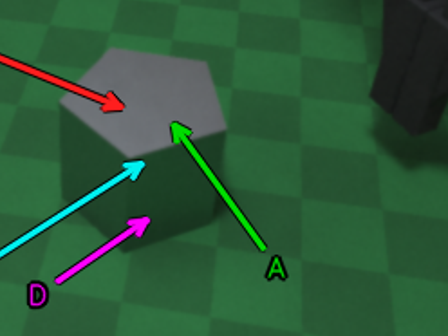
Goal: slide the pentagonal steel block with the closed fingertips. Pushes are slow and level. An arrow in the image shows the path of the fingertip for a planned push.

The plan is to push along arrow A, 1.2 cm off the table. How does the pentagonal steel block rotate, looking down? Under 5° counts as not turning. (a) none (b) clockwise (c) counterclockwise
c

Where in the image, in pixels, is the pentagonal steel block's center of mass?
(142, 147)

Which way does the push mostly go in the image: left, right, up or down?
up

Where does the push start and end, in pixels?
From (263, 248) to (174, 125)
